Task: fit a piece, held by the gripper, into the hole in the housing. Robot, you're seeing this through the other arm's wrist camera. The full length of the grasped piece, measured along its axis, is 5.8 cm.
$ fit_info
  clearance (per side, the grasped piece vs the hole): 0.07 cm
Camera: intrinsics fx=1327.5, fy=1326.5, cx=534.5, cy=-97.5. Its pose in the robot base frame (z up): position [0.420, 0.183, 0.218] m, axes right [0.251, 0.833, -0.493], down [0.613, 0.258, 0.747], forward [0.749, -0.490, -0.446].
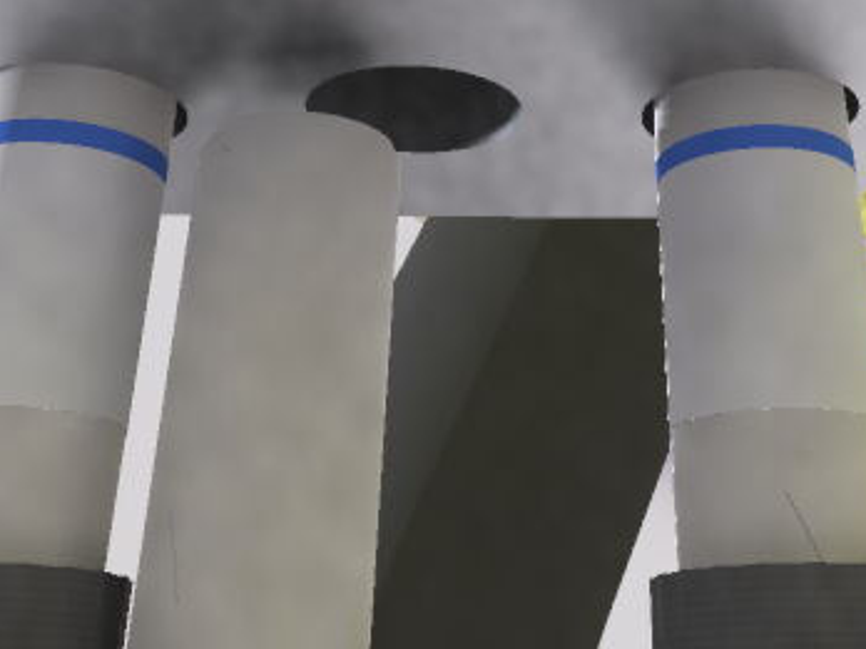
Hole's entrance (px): (414, 112)
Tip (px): (303, 145)
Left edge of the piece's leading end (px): (212, 139)
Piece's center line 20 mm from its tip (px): (261, 543)
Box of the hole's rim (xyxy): [305, 65, 522, 152]
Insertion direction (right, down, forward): [0.00, -0.85, 0.53]
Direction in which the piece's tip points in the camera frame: [0.01, -0.85, 0.52]
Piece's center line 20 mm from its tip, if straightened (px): (264, 543)
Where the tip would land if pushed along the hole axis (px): (307, 101)

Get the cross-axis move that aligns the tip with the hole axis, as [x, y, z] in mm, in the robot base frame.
[2.9, 4.5, -2.9]

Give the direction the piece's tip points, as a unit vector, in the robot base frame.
[-0.13, -0.47, -0.87]

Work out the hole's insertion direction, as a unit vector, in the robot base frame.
[-0.12, -0.48, -0.87]

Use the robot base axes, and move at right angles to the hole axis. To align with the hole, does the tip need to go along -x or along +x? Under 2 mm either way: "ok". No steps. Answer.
+x

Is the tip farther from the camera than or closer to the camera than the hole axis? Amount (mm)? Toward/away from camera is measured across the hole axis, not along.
Closer, 0.6 mm

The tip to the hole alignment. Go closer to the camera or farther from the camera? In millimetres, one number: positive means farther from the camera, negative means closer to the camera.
+0.6

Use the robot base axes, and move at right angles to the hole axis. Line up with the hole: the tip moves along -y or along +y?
+y

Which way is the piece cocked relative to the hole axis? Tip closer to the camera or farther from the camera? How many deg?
Closer, 1°

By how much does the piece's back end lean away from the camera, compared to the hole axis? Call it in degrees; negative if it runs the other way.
+1

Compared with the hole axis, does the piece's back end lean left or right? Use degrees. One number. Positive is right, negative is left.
0

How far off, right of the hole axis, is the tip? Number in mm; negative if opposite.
-6.1

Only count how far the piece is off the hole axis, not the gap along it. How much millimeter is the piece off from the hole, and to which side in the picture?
6.1 mm to the left
